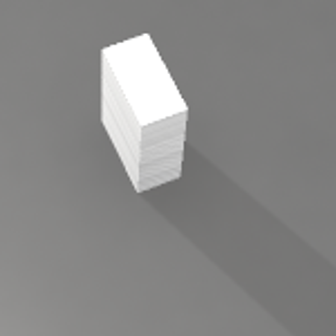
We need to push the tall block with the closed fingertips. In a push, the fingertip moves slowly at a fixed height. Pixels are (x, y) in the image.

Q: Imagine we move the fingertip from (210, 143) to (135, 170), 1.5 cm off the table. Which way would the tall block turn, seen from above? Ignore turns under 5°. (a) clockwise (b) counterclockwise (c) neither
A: a
